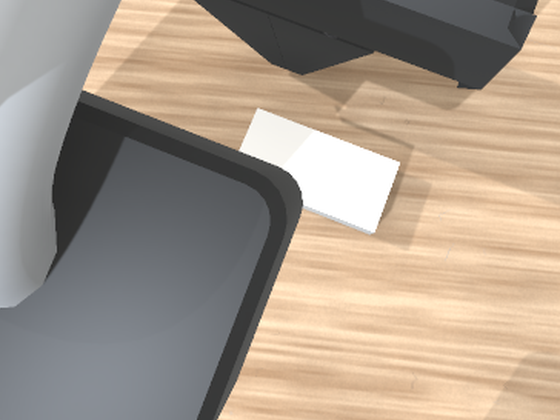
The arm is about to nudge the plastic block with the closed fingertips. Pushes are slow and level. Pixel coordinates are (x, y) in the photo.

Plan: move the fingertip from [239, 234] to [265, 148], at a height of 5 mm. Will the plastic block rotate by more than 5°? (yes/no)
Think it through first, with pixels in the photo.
In the photo, it goes mostly up.
The center of mass is at [314, 172].
The push's line passes left of the center of mass.
Pushing up, left of the center of mass, turns it clockwise.
Answer: yes
